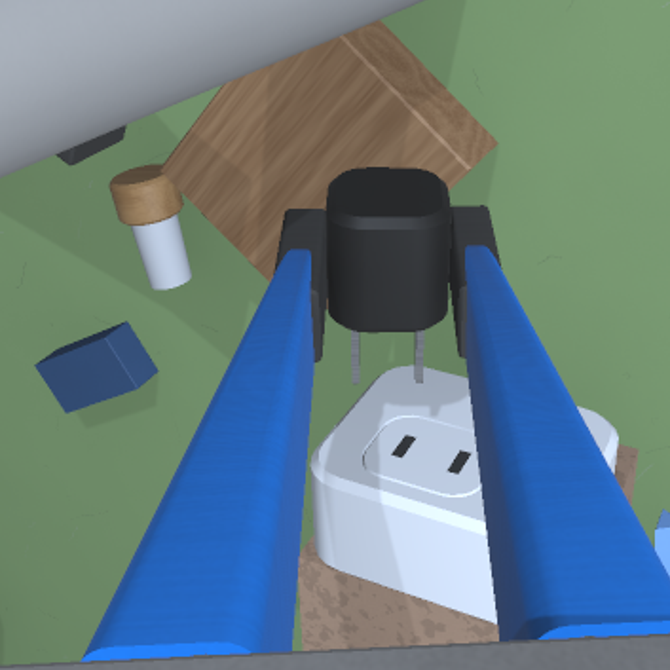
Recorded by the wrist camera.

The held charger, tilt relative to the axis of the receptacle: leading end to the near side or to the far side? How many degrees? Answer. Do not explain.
0.7° to the near side
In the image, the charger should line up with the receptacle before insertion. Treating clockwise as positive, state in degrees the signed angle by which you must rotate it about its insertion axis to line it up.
+26.4°
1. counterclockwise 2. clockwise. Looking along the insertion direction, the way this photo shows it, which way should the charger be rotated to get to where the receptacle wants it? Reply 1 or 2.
2
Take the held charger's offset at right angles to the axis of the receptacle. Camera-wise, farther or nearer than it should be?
Farther
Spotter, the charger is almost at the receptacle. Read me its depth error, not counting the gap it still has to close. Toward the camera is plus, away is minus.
-2.0 mm
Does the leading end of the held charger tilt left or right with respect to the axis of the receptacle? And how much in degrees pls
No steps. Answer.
0.7° left
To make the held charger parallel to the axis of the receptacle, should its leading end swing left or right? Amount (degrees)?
0.7° right
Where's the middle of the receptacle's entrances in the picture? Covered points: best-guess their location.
(431, 454)
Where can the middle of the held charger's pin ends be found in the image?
(387, 375)
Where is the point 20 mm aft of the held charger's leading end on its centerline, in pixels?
(387, 289)
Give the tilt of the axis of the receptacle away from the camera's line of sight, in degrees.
50.9
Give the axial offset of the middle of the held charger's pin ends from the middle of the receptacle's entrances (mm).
18.5
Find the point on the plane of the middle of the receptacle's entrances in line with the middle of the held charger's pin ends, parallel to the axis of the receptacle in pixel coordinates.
(387, 448)
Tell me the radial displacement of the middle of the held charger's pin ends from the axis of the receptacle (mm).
9.4
